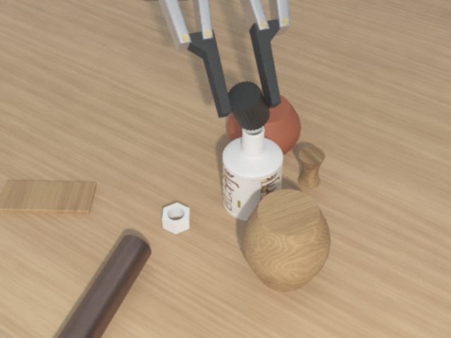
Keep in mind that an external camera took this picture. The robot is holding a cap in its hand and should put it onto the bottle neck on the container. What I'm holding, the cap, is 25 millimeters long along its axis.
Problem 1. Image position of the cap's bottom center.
[253, 116]

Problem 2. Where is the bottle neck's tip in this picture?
[253, 129]

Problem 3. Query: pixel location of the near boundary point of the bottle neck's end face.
[253, 136]

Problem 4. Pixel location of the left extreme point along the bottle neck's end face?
[242, 128]

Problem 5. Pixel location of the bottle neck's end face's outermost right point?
[264, 129]

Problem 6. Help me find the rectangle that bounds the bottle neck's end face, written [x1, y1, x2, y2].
[242, 122, 264, 136]

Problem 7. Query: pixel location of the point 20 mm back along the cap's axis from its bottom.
[245, 99]

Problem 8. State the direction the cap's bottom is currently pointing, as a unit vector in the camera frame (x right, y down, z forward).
[0.30, 0.46, 0.84]

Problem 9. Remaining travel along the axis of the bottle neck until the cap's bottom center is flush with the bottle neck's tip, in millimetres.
11.6 mm

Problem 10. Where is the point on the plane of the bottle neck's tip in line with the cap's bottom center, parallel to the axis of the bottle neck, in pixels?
[253, 129]

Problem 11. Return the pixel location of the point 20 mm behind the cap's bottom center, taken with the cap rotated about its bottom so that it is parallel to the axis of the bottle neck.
[254, 92]

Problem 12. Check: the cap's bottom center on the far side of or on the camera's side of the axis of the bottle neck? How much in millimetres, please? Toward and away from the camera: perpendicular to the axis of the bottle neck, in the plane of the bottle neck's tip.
far side, 0.1 mm

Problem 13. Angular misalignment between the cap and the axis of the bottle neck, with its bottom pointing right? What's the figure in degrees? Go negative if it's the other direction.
16

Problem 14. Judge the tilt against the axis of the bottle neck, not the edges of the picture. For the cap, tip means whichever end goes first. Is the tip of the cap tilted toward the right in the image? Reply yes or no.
yes

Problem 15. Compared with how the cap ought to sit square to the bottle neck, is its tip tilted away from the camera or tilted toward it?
Away from the camera

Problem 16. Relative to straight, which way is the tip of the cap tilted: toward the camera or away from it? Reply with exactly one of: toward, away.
away
